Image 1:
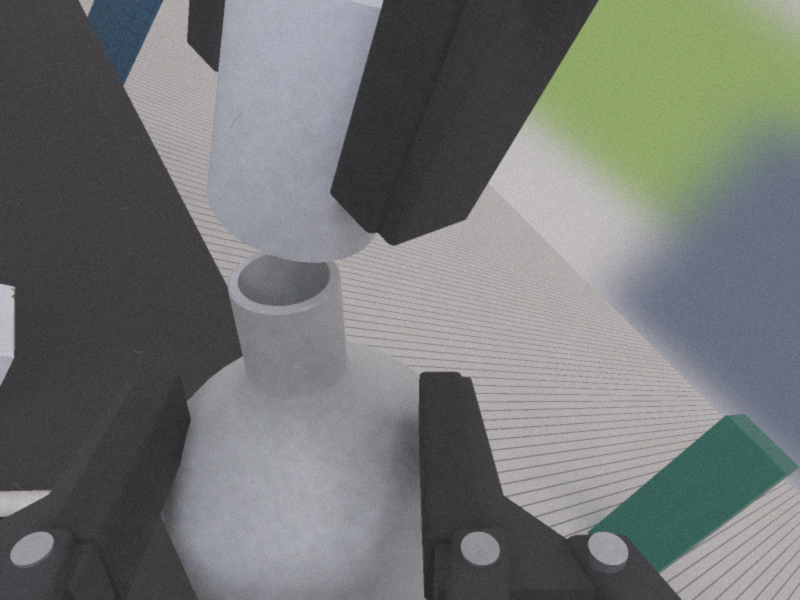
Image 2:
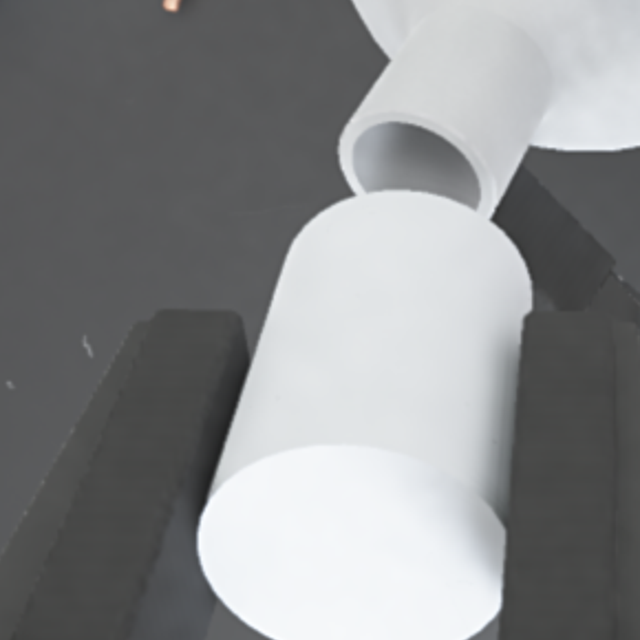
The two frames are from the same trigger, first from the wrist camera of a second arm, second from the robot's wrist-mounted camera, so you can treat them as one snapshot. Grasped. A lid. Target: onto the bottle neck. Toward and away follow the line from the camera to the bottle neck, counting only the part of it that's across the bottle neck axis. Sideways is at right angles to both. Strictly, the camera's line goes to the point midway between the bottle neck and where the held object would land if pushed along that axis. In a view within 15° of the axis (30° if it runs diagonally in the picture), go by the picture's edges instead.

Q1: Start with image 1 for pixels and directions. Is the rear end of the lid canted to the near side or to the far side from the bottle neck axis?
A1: near side

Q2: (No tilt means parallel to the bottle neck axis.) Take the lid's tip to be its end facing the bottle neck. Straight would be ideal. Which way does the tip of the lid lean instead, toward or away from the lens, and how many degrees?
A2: Away from the lens, 11°

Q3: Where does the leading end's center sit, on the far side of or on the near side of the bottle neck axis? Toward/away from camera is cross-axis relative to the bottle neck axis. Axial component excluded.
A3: near side

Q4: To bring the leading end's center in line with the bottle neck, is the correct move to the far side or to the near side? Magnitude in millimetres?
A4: 5 mm to the far side

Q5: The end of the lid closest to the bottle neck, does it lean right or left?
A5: It leans left.
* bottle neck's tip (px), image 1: [284, 276]
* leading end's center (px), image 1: [296, 202]
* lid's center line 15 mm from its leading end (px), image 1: [320, 97]
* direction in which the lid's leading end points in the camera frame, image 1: [-0.30, 0.66, 0.69]
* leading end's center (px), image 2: [408, 292]
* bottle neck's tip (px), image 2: [415, 177]
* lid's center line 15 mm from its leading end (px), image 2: [385, 410]
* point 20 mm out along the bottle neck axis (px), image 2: [326, 325]
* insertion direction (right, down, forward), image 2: [0.31, -0.63, 0.71]
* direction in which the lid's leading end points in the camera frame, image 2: [0.03, -0.55, 0.84]
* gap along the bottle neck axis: 15 mm
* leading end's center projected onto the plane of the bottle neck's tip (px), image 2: [467, 185]
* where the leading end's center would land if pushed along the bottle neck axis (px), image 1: [307, 293]
